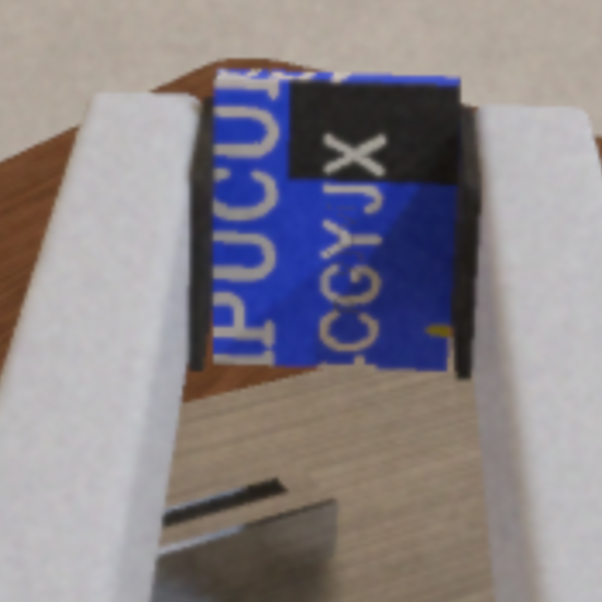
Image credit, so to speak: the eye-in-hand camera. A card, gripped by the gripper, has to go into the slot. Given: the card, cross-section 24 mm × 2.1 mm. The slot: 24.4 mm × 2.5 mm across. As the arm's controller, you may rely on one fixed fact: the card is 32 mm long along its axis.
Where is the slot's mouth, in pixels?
(179, 514)

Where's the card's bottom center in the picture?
(329, 363)

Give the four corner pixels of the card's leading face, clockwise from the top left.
(213, 353), (446, 361), (447, 372), (212, 364)

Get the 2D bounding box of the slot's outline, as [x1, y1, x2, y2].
[61, 478, 290, 552]

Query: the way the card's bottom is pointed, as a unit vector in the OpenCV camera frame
[-0.02, 0.95, 0.30]

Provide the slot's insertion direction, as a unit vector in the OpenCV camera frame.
[-0.06, 0.98, 0.21]

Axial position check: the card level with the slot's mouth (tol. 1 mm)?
no

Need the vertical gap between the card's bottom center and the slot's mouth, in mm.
12.3

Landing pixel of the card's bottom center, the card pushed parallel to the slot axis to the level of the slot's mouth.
(323, 472)

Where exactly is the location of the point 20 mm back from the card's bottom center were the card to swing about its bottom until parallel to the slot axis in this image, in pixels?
(341, 179)

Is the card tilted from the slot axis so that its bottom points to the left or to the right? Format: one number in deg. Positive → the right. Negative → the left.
2

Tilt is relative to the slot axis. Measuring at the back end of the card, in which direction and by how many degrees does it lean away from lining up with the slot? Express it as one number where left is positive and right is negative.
+2°

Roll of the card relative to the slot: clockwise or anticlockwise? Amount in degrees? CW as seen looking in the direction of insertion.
34° clockwise

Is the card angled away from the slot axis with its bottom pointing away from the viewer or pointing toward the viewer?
away

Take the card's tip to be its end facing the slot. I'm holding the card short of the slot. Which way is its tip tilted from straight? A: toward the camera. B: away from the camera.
B

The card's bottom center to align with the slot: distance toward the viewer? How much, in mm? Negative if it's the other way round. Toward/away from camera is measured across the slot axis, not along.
9.3

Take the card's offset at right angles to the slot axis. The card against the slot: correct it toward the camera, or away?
toward the camera

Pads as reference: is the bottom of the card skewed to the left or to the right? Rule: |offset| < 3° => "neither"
neither
